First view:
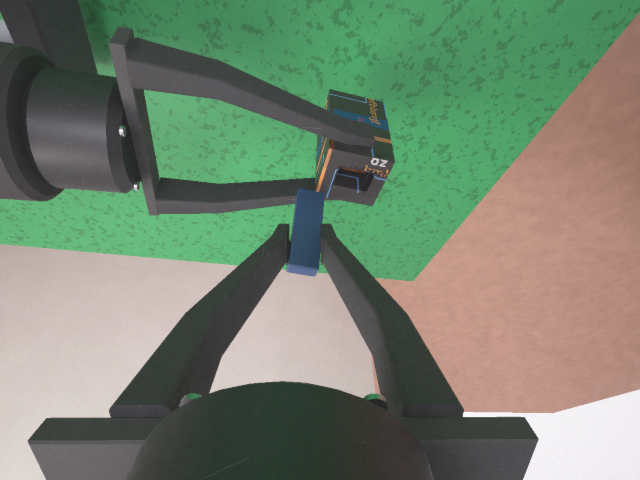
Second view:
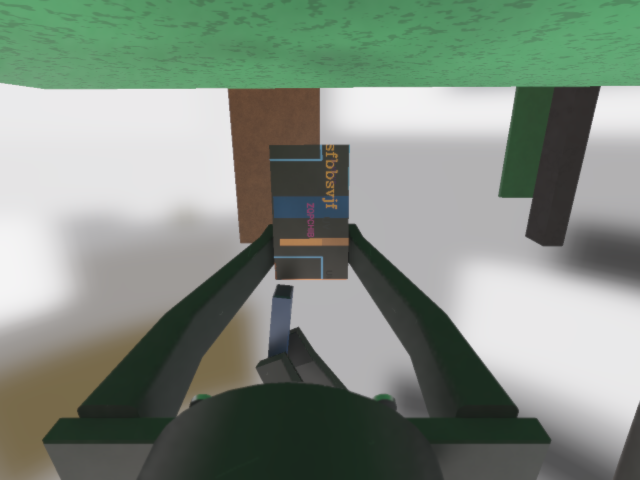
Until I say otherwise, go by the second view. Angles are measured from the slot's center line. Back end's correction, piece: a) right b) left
a
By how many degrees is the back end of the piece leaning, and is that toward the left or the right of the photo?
7°, toward the left.
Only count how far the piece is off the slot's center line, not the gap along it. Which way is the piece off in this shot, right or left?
It's off to the left.
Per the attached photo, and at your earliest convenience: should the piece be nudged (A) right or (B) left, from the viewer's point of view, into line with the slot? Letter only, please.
A
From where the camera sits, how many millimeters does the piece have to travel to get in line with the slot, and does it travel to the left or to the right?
15.1 mm, to the right
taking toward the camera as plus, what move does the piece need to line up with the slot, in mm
-21.7 mm
